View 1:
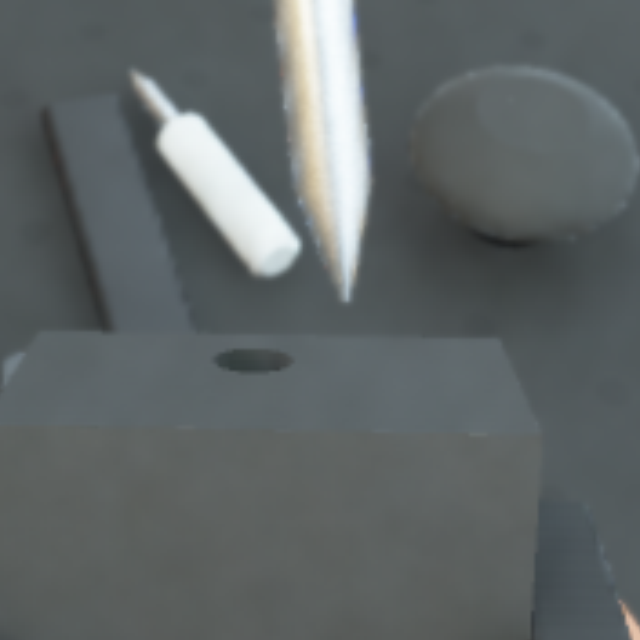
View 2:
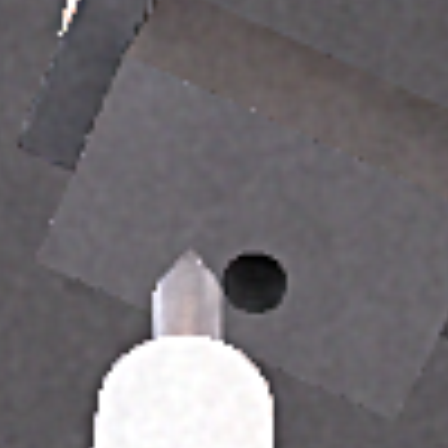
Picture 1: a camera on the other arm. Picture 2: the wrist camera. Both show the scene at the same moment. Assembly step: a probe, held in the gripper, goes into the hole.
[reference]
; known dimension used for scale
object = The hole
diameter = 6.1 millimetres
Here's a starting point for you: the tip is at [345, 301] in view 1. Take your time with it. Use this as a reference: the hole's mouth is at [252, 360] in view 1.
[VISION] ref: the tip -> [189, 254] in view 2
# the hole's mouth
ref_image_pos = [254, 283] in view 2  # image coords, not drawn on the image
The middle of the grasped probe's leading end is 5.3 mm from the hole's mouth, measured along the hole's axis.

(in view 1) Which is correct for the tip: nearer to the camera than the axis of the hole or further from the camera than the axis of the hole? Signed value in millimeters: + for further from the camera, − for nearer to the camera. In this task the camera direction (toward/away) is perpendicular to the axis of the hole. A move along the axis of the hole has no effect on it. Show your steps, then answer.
View 1: tip at [345, 301], hole at [252, 360]
View 2: tip at [189, 254], hole at [254, 283]
Let g be the gap along the axis, d the offset away from view 1's camera, and s the offset to the right in view 1
s ≈ 6.9 mm
In view 1 it looks 4.4 mm out along the axis: 0.95 g + 0.3 d - 0.01 s = 4.4
In view 2 it looks -1.5 mm out along the axis: 0.33 g + 0.92 d - 0.22 s = -1.5
Solving: g = 5.3 mm, d = -1.9 mm
Final answer: -1.9
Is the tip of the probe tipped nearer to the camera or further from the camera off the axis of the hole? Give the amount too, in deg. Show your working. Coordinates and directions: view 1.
If it were straight, the probe would be seen about 75° from end-on
It's seen about 79° from end-on
Its tail end leans 79 - 75 = 4° further from the camera, so its tip points nearer to the camera
Final answer: 4° nearer
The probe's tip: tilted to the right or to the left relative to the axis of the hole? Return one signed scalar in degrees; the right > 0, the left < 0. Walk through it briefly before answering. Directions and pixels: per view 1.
Tip at [345, 301]
10 mm back along its center line: [331, 168]
If it were straight, that would be at [348, 168]
The difference has a component of 17.3 px to the left
At about 13.71 px/mm, that's 17.3 / 13.71 = 1.3 mm
Its tail end leans asin(1.3 / 10) = 7° that way, so its tip points to the right
Final answer: 7
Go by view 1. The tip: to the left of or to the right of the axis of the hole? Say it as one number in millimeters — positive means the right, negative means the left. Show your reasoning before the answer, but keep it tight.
Tip at [345, 301], hole at [252, 360]
Gap along the axis ≈ 5.3 mm
Pushed straight in, it lands at [343, 369]
Its miss has a component of 90.8 px to the right
Scale that way ≈ 13.13 px/mm
Offset = 90.8 / 13.13 = 6.9 mm
Final answer: 6.9
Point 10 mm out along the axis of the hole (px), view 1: [253, 233]
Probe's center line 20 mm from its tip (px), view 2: [186, 360]
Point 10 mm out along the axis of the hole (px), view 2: [247, 320]
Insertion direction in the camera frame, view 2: [0.11, -0.28, 0.95]
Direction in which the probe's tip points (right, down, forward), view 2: [0.02, -0.40, 0.92]
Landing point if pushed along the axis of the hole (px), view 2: [195, 236]
